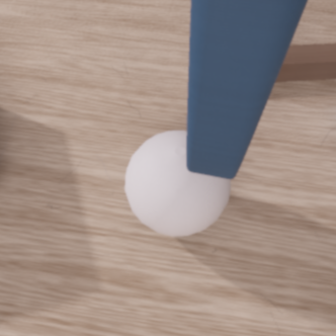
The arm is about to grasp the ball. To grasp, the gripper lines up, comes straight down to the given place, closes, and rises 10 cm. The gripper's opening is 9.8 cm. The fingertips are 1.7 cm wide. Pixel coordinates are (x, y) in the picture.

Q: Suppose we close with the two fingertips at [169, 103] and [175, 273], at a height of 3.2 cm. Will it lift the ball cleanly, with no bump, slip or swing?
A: Yes
